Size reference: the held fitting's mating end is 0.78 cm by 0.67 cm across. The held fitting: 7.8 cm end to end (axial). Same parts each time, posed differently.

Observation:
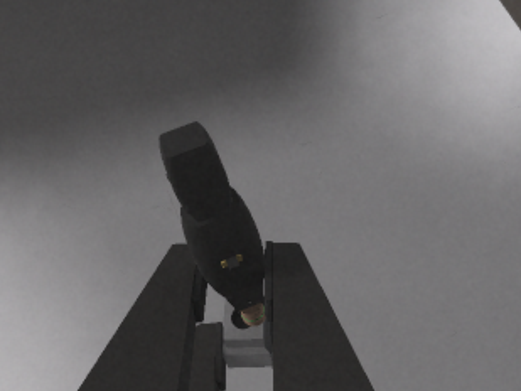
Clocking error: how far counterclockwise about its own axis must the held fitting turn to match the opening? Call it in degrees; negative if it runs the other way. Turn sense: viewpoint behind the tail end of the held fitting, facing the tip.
-20
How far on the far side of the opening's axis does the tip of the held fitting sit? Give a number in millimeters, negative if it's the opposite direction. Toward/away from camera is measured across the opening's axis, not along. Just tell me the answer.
-3.0
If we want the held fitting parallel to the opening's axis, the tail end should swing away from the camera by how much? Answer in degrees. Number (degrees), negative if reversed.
-1
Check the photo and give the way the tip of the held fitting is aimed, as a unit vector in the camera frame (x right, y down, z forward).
[0.12, 0.47, 0.87]

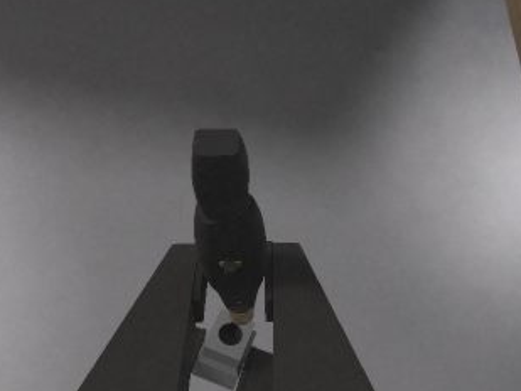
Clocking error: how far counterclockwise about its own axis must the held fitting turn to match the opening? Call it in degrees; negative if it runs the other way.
-20
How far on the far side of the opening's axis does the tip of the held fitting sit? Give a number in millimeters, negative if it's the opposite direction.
0.4
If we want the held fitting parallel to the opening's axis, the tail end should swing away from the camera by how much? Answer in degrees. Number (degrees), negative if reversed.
7
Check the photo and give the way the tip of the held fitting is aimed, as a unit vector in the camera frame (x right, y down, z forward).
[0.00, 0.46, 0.89]

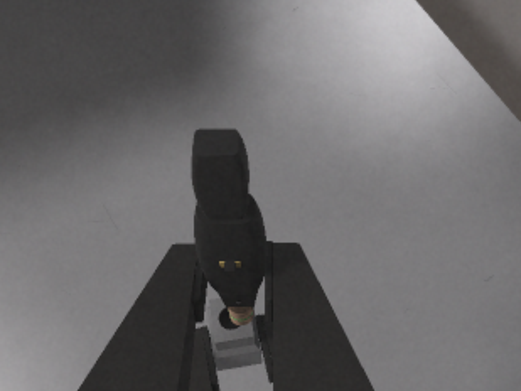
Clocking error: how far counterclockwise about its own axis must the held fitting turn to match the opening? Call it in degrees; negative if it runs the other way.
9
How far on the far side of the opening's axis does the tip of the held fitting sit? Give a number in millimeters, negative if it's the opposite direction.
-1.7
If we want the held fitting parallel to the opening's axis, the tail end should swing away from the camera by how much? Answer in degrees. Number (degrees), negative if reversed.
0
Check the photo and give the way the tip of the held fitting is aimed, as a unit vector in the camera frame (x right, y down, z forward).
[0.00, 0.46, 0.89]

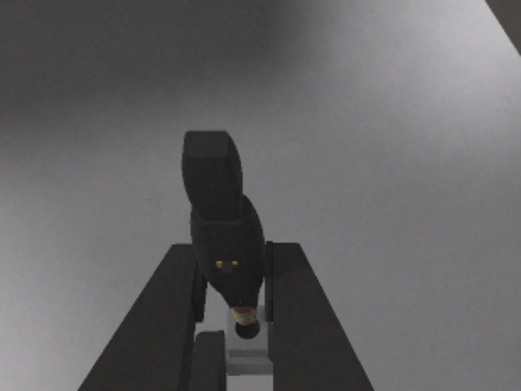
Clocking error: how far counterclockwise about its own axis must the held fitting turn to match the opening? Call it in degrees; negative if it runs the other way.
2
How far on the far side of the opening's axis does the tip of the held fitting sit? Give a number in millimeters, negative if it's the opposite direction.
1.5
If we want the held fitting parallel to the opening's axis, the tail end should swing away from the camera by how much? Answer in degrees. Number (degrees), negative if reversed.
-1
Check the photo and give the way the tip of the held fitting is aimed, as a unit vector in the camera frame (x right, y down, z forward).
[0.04, 0.46, 0.89]

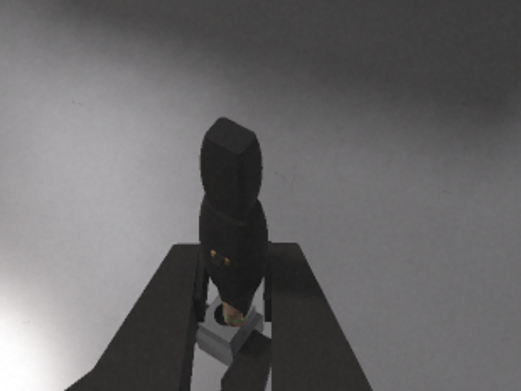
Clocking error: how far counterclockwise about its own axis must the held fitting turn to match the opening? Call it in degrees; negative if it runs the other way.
-1
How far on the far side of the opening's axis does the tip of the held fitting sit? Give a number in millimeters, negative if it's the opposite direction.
-4.2
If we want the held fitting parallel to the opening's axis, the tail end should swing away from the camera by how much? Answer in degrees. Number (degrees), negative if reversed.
-1
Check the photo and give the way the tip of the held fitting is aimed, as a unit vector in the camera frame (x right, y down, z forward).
[-0.05, 0.49, 0.87]

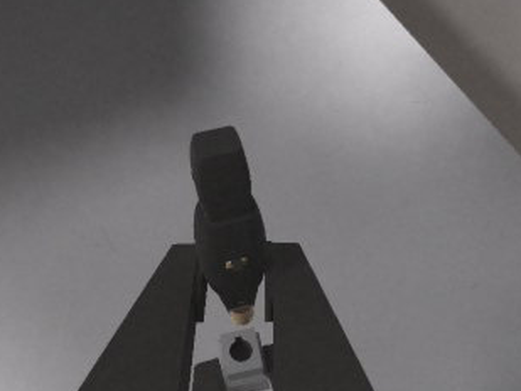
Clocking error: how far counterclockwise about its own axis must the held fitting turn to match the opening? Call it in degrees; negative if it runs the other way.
-2
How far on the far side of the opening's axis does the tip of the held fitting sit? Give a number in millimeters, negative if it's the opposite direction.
1.9
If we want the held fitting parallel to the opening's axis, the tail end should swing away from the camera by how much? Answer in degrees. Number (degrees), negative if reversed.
0
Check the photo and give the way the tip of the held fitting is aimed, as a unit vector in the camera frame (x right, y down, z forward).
[0.00, 0.46, 0.89]

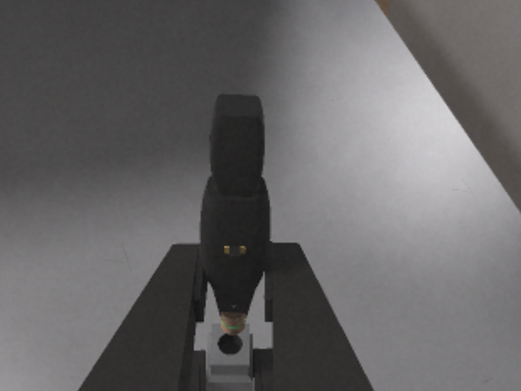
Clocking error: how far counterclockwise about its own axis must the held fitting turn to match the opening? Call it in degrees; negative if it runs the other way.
1
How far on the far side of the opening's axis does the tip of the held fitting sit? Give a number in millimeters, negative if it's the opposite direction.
-1.5
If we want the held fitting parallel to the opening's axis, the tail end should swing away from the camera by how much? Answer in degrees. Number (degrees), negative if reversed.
0
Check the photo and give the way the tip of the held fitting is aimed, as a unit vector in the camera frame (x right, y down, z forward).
[-0.07, 0.58, 0.81]

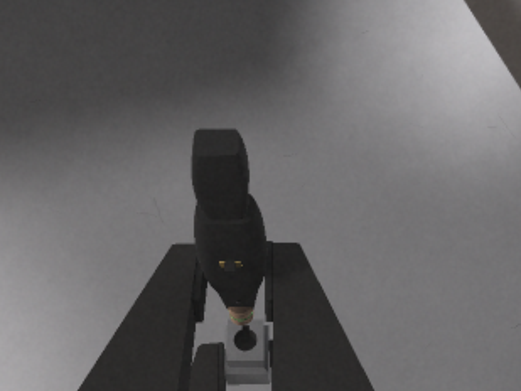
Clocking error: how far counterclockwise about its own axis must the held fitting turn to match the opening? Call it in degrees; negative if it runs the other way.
0
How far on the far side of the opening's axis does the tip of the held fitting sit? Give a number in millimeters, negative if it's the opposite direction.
0.0
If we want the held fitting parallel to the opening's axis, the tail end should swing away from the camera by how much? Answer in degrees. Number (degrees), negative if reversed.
0
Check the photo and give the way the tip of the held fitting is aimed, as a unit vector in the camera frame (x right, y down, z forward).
[0.00, 0.46, 0.89]
